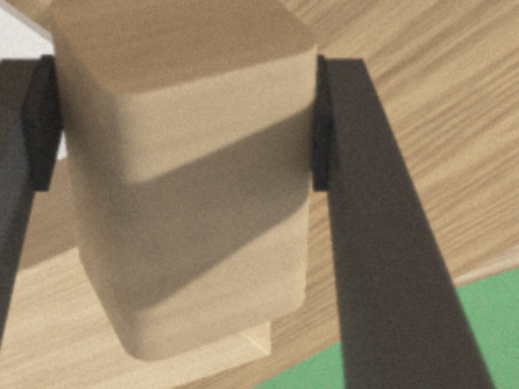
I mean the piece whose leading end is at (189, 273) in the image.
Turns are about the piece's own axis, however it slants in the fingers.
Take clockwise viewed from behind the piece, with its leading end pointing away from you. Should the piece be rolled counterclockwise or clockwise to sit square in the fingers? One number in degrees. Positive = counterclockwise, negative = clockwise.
-25.9

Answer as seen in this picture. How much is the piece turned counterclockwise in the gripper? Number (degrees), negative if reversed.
25.9

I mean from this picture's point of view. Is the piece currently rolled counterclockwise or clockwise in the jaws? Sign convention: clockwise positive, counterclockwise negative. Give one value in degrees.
-25.9
